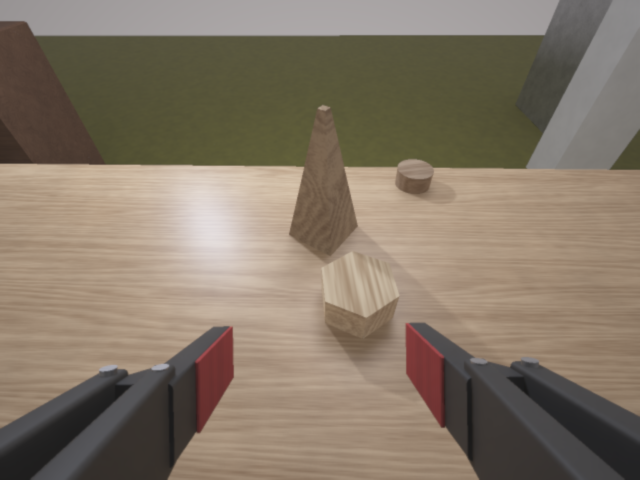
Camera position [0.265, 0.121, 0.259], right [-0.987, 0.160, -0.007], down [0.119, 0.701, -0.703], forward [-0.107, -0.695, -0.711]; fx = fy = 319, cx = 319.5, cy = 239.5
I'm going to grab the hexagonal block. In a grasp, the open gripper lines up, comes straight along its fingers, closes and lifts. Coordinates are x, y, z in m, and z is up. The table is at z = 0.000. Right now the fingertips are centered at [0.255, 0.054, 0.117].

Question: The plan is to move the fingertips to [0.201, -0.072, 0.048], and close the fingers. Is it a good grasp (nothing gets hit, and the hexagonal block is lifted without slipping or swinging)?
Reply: No.

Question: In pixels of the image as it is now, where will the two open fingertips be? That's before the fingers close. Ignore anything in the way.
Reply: [313, 246] and [400, 245]

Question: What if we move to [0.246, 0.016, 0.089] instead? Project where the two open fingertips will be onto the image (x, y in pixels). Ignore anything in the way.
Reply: [259, 312] and [389, 310]

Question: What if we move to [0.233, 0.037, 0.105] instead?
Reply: [281, 326] and [429, 323]

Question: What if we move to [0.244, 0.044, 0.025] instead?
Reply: [276, 397] and [391, 394]
